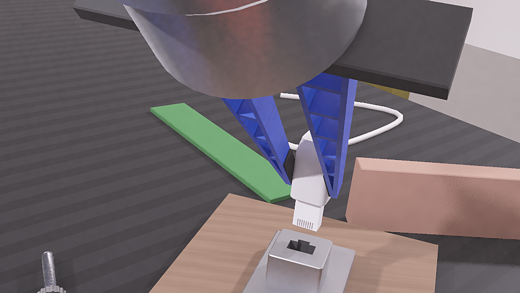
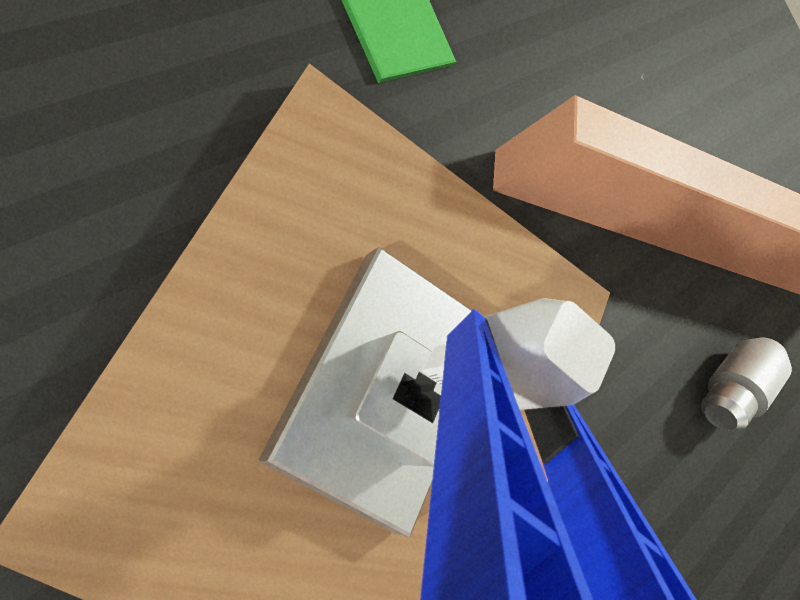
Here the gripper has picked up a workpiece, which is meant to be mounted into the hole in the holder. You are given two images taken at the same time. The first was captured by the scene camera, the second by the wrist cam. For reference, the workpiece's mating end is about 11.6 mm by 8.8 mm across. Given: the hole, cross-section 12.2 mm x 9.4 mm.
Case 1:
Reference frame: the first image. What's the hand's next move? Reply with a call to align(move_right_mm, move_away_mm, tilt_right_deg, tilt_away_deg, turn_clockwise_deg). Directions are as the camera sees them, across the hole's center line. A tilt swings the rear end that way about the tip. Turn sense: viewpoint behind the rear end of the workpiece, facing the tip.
align(-0.9, -5.6, 0, 0, -6)
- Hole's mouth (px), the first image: (301, 247)
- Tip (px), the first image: (306, 224)
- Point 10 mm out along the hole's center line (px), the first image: (304, 228)
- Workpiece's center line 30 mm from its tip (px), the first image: (315, 166)
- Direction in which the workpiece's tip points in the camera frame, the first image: [-0.10, 0.90, 0.41]
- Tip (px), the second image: (446, 373)
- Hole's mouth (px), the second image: (418, 398)
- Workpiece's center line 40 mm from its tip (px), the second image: (565, 349)
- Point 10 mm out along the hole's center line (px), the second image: (440, 395)
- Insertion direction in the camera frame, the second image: [-0.45, 0.20, 0.87]
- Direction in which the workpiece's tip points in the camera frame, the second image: [-0.45, 0.20, 0.87]
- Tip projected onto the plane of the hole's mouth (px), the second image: (427, 377)
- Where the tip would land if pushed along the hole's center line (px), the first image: (304, 240)
